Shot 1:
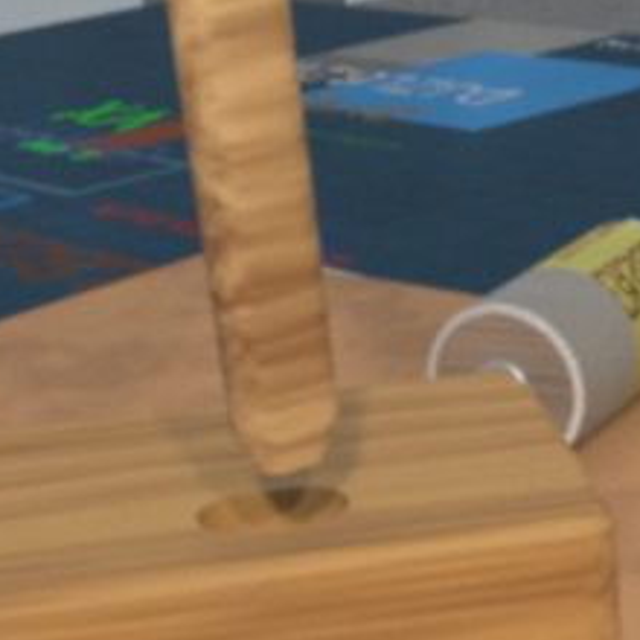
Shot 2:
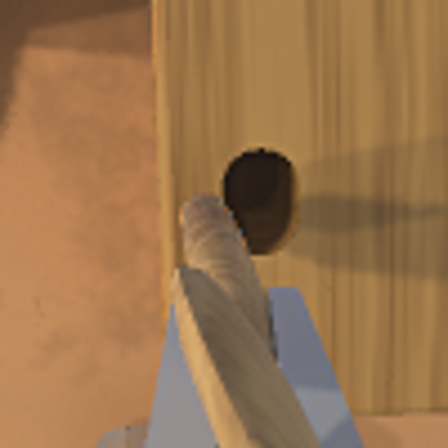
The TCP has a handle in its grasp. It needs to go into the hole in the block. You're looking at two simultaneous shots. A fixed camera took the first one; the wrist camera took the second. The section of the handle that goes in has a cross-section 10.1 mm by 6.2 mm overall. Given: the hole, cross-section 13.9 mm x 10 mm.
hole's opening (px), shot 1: [272, 509]
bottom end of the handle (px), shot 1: [291, 463]
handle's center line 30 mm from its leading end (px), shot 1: [243, 114]
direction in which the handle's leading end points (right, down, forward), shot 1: [0.10, 0.90, 0.41]
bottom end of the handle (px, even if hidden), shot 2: [210, 226]
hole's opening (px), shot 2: [261, 202]
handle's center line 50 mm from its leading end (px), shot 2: [233, 305]
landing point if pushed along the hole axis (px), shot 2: [208, 217]
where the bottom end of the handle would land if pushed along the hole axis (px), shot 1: [298, 533]
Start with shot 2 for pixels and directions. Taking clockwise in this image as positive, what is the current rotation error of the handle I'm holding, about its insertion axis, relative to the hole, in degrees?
-27°
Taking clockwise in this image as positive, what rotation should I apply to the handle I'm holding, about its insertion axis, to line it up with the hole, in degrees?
+27°
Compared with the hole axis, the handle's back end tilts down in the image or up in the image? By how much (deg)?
up, 1°
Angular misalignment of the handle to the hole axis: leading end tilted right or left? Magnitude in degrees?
0°
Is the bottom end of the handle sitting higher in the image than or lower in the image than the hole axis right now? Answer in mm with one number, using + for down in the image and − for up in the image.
1.9
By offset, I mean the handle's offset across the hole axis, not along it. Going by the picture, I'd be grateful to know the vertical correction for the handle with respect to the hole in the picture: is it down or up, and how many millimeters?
Up, 1.9 mm
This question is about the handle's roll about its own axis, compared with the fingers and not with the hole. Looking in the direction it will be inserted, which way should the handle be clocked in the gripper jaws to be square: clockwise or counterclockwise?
Clockwise
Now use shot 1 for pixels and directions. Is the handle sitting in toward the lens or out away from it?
in
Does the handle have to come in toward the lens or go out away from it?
out
